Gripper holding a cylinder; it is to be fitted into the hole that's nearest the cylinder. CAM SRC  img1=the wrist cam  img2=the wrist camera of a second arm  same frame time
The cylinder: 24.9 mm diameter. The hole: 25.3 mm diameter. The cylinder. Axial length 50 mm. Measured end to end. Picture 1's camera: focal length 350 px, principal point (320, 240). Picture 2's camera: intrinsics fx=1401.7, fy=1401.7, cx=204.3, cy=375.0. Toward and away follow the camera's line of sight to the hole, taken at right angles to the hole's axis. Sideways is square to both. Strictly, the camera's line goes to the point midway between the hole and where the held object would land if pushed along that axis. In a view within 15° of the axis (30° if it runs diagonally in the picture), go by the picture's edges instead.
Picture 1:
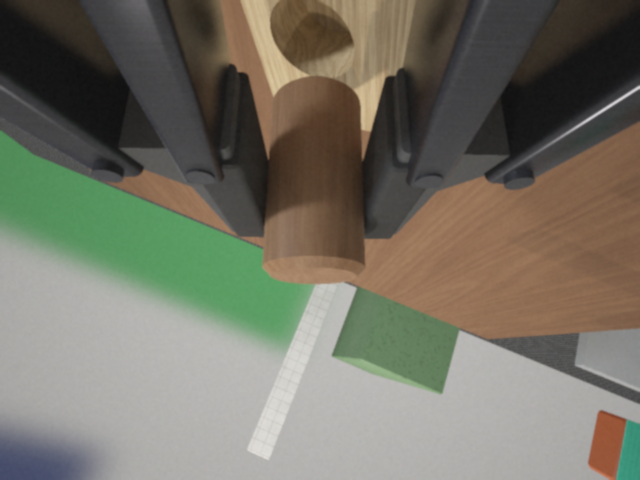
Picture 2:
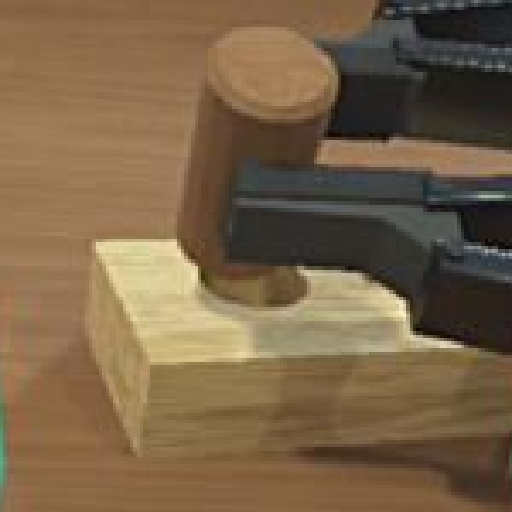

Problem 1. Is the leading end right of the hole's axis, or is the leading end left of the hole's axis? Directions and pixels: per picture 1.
right
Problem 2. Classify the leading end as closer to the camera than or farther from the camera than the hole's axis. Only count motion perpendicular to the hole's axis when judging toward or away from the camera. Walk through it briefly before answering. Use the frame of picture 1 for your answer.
Picture 1: leading end at (316, 102), hole at (311, 41)
Picture 2: leading end at (232, 241), hole at (253, 279)
Let g be the gap along the axis, d the offset away from picture 1's camera, and s the offset to the right in picture 1
s ≈ 9.0 mm
In picture 1 it looks 12.2 mm out along the axis: 0.73 g + 0.69 d - 0.04 s = 12.2
In picture 2 it looks -5.8 mm across the axis (right is positive): -0.99 d - 0.12 s = -5.8
Solving: g = 12.7 mm, d = 4.8 mm
=> farther
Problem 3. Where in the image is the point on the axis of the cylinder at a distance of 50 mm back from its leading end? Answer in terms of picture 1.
(313, 276)
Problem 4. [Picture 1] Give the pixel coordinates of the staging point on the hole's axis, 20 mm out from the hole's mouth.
(282, 95)
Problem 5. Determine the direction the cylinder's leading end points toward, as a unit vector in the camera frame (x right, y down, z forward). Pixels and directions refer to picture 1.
[0.01, -0.96, 0.29]
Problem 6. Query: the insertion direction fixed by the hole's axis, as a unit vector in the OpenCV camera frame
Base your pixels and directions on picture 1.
[0.38, -0.88, 0.30]
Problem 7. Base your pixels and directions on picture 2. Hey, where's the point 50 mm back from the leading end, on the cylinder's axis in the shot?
(273, 65)
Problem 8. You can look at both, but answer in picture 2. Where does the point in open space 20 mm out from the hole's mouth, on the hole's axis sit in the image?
(266, 198)
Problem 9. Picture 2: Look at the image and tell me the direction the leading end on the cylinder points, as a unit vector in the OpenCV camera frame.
[-0.14, 0.57, 0.81]
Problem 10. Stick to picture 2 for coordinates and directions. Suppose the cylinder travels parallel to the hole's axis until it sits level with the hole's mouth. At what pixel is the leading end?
(224, 293)
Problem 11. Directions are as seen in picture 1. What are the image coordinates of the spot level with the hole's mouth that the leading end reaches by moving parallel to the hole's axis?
(332, 70)
